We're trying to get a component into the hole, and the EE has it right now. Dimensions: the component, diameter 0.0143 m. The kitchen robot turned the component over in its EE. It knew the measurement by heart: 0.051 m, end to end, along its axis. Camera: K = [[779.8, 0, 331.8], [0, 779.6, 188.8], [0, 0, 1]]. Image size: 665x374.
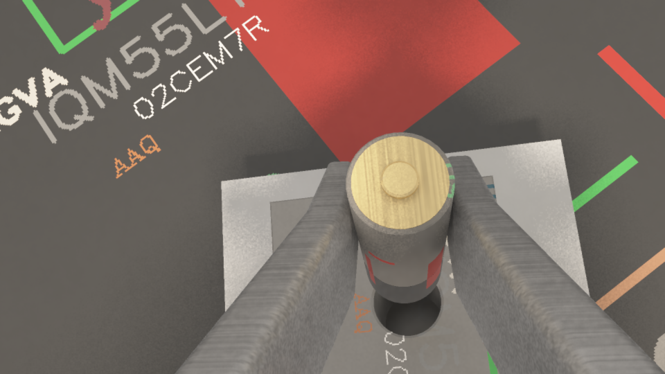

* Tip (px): (403, 266)
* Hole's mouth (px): (407, 301)
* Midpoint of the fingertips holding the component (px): (400, 203)
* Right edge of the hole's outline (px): (441, 300)
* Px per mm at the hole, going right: 4.2
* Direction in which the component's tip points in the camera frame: [0.10, 0.32, 0.94]
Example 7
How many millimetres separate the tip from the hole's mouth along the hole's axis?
Can't tell exactly from nearly end-on: roughly 24 to 44 mm. A look from the side would settle it.
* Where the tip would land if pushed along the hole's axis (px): (413, 300)
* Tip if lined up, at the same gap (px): (395, 267)
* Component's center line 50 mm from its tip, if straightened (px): (379, 183)
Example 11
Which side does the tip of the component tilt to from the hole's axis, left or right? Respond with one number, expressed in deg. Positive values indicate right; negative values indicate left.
-3.0
